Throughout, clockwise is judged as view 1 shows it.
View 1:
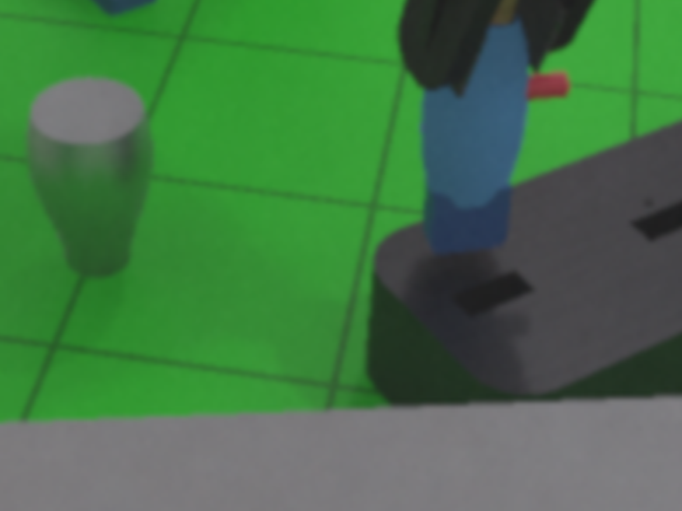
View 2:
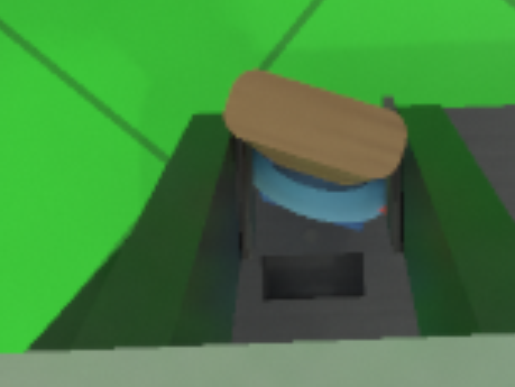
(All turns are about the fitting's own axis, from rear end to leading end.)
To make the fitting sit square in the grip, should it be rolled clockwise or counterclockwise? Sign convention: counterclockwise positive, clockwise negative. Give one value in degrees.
19.8
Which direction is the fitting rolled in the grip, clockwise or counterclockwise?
clockwise
